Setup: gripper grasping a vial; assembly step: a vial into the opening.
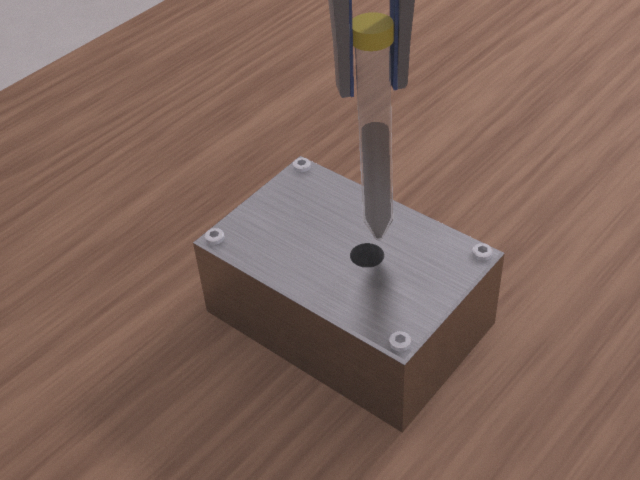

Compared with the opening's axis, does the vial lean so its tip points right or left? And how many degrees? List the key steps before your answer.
Tip at (378,238)
50 mm back along its center line: (374,113)
If it were straight, that would be at (378,116)
The difference has a component of 4.2 px left
At about 3.4 px/mm, that's 4.2 / 3.4 = 1.2 mm
Its back end leans asin(1.2 / 50) = 1° that way, so its tip points right
Final answer: Right, 1 deg
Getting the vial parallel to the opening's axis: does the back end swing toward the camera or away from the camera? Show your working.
Tip at (378,238)
50 mm back along its center line: (374,113)
If it were straight, that would be at (378,116)
The difference has a component of 3.2 px away from the camera
At about 2.03 px/mm, that's 3.2 / 2.03 = 1.6 mm
Its back end leans asin(1.6 / 50) = 2° that way, so its tip points toward the camera
Final answer: Toward
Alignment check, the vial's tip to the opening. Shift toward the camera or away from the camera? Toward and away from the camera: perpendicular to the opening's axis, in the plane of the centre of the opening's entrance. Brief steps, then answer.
Tip at (378,238), opening at (367,255)
Gap along the axis ≈ 6.3 mm
Pushed straight in, it lands at (378,251)
Its miss has a component of 3.4 px away from the camera
Scale that way ≈ 2.1 px/mm
Offset = 3.4 / 2.1 = 1.6 mm
Final answer: Toward
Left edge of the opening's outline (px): (349,255)
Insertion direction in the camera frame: [0.05, 0.72, 0.70]
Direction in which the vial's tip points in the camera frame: [0.07, 0.74, 0.67]
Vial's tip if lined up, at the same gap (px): (366,241)
